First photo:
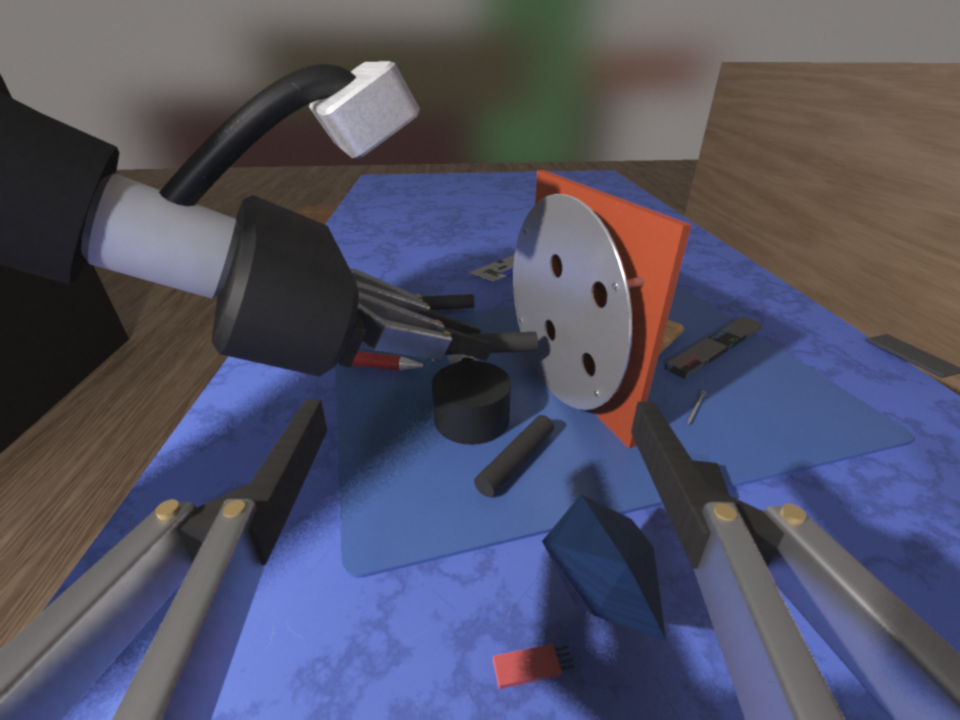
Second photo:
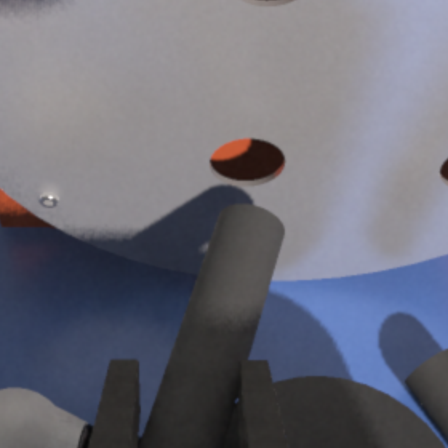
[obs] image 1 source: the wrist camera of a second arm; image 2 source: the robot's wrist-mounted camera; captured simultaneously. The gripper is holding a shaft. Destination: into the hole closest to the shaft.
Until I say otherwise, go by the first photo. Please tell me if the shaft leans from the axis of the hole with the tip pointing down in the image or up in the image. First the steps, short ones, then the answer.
Tip at (535, 341)
20 mm back along its center line: (507, 342)
If it were straight, that would be at (510, 347)
The difference has a component of 5.0 px up in the image
At about 1.42 px/mm, that's 5.0 / 1.42 = 3.5 mm
Its rear end leans asin(3.5 / 20) = 10° that way, so its tip points down in the image
So: Down
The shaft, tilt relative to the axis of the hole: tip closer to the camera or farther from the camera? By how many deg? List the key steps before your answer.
If it were straight, the shaft would be seen about 64° from end-on
It's seen about 77° from end-on
Its rear end leans 77 - 64 = 13° farther from the camera, so its tip points closer to the camera
So: Closer, 13°
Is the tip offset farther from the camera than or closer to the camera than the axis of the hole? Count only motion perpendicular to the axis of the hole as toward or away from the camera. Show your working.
The first photo: tip at (535, 341), hole at (549, 330)
The second photo: tip at (251, 226), hole at (247, 163)
Let g be the gap along the axis, d the offset away from the first photo's camera, and s the offset downward in the first photo
s ≈ 5.5 mm
In the first photo it looks 11.4 mm out along the axis: 0.88 g + 0.47 d = 11.4
In the second photo it looks 0.4 mm across the axis (right is positive): -0.88 d + 0.47 s = 0.4
Solving: g = 11.6 mm, d = 2.5 mm
So: Farther
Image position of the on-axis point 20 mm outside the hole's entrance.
(524, 335)
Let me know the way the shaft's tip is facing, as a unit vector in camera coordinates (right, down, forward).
[0.99, -0.04, 0.10]
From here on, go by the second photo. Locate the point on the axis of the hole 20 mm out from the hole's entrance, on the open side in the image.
(249, 244)
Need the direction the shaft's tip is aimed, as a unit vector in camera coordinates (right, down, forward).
[0.29, -0.82, 0.49]
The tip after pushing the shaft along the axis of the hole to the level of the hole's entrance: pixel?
(249, 181)
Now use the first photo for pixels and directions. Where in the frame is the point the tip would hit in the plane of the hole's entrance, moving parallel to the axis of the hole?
(549, 338)
